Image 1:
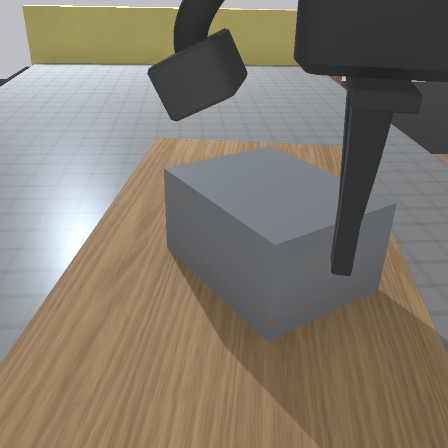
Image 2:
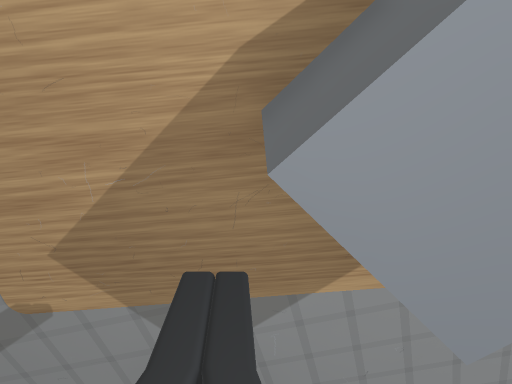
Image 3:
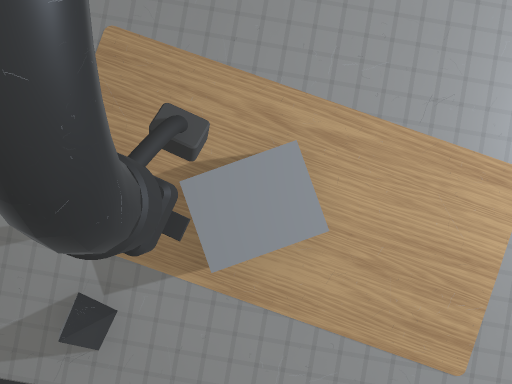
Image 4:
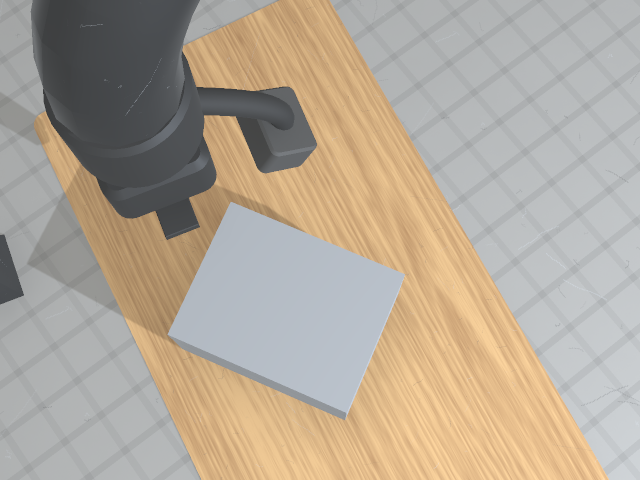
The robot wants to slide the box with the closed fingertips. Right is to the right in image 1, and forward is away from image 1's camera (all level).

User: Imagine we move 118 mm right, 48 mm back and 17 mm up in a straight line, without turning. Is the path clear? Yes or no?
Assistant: Yes
